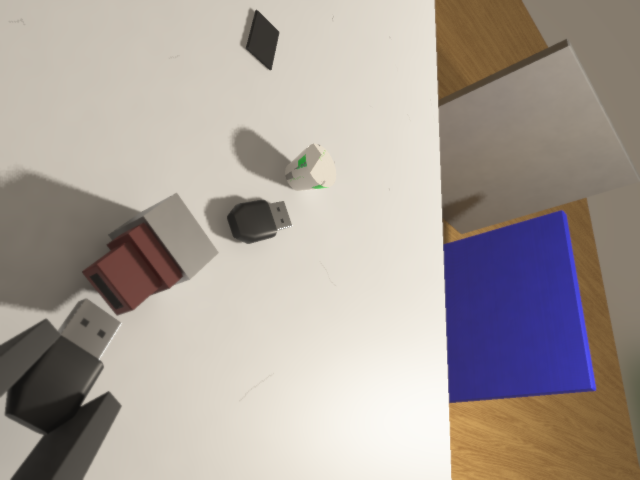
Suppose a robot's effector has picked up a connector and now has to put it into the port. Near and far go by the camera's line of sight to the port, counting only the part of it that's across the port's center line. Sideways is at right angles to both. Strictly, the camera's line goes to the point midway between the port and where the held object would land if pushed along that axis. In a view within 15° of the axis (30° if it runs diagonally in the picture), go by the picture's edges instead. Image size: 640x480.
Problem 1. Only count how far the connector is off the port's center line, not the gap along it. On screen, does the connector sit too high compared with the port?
No

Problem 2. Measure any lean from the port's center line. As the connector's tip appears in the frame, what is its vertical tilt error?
Tip tilted up

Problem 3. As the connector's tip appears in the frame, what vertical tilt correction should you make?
Tip tilted down

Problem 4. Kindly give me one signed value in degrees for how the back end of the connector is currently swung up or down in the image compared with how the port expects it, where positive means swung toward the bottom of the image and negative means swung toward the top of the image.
+16°

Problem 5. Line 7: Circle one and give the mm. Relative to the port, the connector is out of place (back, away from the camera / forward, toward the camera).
Forward, toward the camera, 4.4 mm

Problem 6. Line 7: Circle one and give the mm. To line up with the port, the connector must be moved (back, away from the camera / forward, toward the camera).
Back, away from the camera, 4.4 mm
